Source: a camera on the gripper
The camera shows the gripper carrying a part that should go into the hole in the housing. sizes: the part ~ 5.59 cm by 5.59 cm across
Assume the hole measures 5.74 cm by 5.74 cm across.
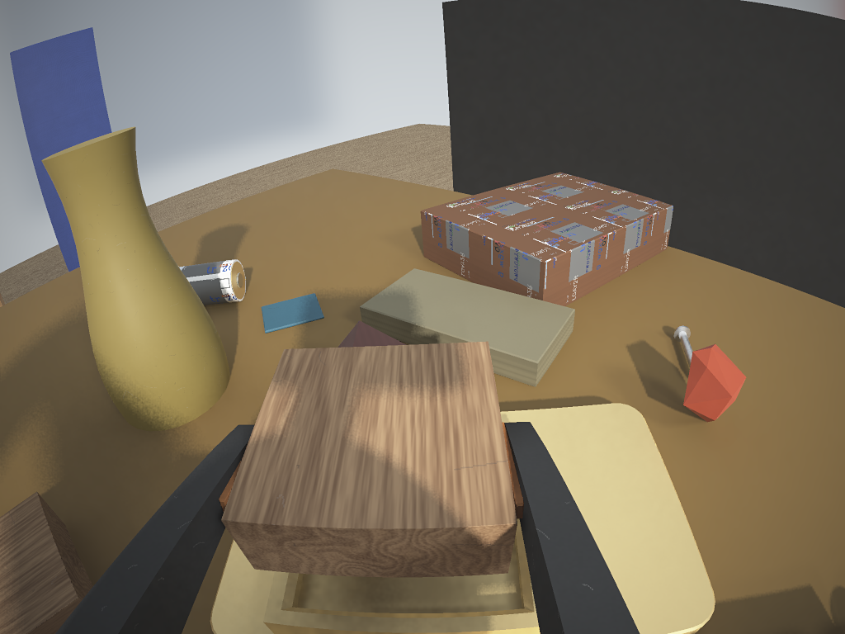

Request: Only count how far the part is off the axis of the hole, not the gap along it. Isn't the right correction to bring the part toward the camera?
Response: Yes
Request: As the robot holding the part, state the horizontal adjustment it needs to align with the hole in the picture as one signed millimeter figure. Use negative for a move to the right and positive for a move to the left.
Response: -4.5 mm
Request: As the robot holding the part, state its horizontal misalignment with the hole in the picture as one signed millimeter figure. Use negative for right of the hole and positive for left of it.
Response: +4.5 mm
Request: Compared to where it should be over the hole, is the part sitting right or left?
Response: left
